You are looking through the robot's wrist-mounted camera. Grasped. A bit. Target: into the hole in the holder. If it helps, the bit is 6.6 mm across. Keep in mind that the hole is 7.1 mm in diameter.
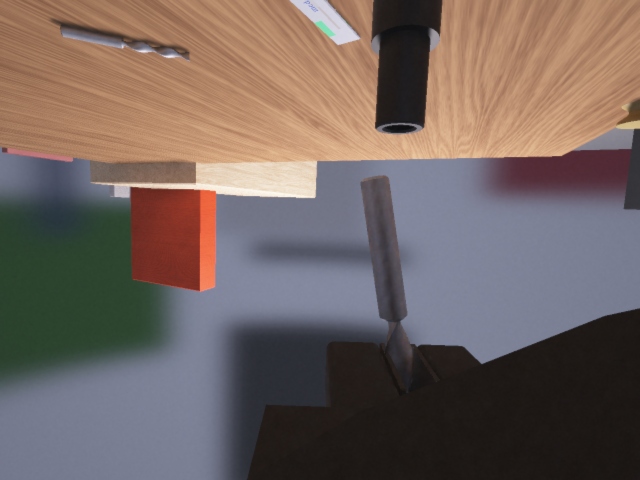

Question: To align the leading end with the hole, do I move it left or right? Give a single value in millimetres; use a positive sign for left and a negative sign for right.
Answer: -5.1
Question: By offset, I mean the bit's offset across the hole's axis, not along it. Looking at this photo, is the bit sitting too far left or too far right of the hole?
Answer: It's sitting too far left.
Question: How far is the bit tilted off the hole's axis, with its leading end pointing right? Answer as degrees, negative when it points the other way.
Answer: -11
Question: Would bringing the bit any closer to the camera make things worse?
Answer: Yes
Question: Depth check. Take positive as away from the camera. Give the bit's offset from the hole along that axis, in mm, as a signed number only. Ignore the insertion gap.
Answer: -5.2
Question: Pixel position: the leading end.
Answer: (374, 177)
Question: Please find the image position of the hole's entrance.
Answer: (399, 129)
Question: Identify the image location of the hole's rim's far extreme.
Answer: (398, 132)
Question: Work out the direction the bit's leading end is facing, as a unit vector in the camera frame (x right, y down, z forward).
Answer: [-0.15, -0.99, -0.05]
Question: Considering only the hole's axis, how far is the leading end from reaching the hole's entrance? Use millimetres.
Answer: 12.2 mm
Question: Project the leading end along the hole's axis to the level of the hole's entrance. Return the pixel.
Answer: (377, 123)
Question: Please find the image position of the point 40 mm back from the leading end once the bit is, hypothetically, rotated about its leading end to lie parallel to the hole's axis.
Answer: (364, 343)
